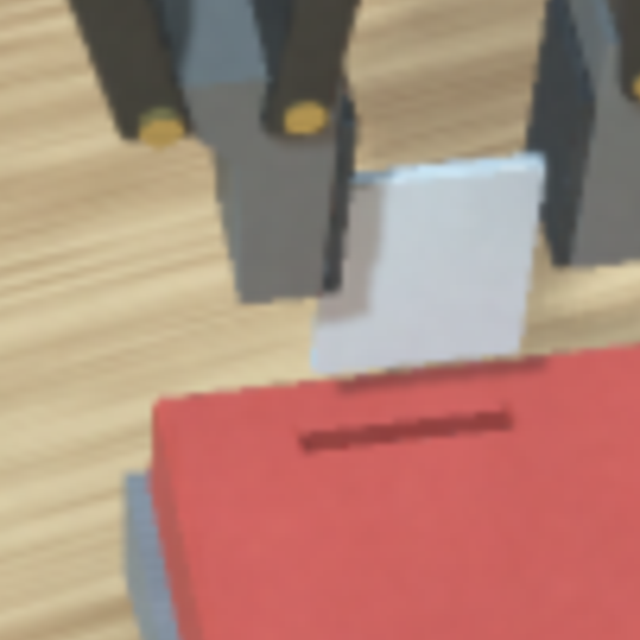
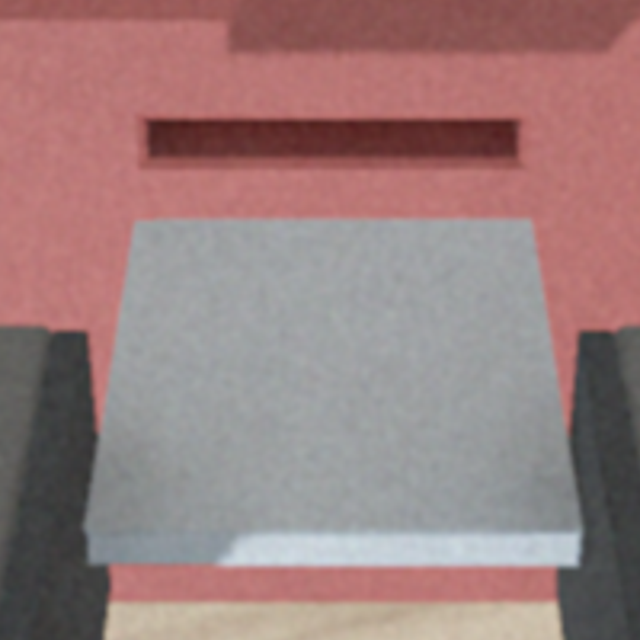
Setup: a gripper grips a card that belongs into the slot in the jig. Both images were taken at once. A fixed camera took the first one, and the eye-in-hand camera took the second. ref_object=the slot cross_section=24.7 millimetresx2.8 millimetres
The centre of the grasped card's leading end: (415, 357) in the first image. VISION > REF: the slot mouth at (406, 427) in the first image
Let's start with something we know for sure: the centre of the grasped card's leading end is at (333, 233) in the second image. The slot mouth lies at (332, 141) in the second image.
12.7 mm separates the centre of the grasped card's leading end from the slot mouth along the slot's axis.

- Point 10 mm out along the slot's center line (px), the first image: (413, 372)
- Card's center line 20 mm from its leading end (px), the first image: (428, 242)
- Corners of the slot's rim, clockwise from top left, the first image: (300, 430), (507, 406), (512, 425), (304, 449)
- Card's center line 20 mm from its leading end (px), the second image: (333, 413)
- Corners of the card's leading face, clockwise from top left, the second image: (134, 218), (531, 218), (529, 249), (137, 249)
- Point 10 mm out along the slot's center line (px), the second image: (332, 213)
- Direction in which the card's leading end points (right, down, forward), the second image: [0.00, -0.61, 0.79]
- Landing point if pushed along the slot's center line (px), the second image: (333, 141)
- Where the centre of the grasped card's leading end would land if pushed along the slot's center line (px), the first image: (406, 427)
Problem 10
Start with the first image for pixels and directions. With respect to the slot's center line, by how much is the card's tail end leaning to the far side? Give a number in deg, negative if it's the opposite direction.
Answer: 0
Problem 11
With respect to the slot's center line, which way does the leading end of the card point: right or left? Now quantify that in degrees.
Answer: 0 degrees
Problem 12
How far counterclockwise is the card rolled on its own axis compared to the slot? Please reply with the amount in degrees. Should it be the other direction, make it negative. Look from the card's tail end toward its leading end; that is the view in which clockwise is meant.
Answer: 0
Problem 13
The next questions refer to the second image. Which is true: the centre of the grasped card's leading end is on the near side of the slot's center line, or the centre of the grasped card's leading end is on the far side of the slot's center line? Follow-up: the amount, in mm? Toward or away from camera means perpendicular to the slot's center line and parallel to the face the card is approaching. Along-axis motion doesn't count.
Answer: 0.0 mm
